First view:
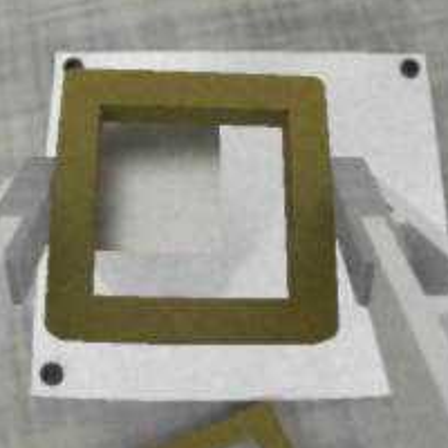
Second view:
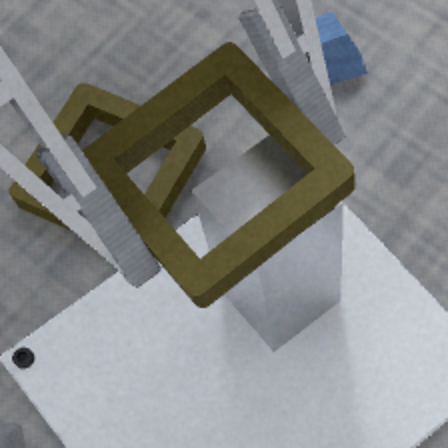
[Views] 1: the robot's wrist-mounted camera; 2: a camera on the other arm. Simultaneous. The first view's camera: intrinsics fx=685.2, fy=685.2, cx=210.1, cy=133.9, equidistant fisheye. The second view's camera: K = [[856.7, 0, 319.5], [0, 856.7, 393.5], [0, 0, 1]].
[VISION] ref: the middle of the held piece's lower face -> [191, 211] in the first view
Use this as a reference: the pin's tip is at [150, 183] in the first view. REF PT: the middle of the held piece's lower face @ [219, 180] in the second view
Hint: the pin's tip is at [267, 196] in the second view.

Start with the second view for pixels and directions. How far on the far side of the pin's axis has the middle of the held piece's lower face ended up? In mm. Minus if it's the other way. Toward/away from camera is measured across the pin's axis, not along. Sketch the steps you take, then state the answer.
The second view: lower end at [219, 180], pin at [267, 196]
The first view: lower end at [191, 211], pin at [150, 183]
Let g be the gap along the axis, d the offset away from the second view's camera, and s the offset to the right in the second view
s ≈ -9.7 mm
In the second view it looks 4.5 mm out along the axis: 0.51 g + 0.86 d + 0.04 s = 4.5
In the first view it looks -6.0 mm out along the axis: 0.33 g - 0.67 d + 0.66 s = -6.0
Solving: g = 5.8 mm, d = 2.3 mm
Answer: +2.3
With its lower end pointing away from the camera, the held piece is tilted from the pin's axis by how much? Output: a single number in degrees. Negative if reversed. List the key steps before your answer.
Lower end at [219, 180]
10 mm back along its center line: [210, 156]
If it were straight, that would be at [213, 154]
The difference has a component of 1.5 px towards the camera
At about 4.19 px/mm, that's 1.5 / 4.19 = 0.4 mm
Its top leans asin(0.4 / 10) = 2° that way, so its lower end points away from the camera
Answer: +2
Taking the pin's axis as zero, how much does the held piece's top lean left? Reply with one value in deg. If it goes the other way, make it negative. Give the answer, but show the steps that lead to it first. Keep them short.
Lower end at [219, 180]
10 mm back along its center line: [210, 156]
If it were straight, that would be at [213, 154]
The difference has a component of 3.3 px left
At about 4.86 px/mm, that's 3.3 / 4.86 = 0.7 mm
Its top leans asin(0.7 / 10) = 4° that way, so its lower end points right
Answer: +4
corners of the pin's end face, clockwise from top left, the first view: [85, 119], [219, 119], [220, 252], [76, 250]
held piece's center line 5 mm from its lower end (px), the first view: [193, 202]
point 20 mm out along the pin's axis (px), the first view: [138, 139]
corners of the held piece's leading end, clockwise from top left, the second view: [83, 174], [235, 59], [359, 187], [201, 312]
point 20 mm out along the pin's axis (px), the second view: [260, 144]
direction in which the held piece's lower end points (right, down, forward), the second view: [0.07, 0.26, 0.96]
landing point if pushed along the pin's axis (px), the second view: [222, 194]
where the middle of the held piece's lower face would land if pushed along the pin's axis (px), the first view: [192, 220]
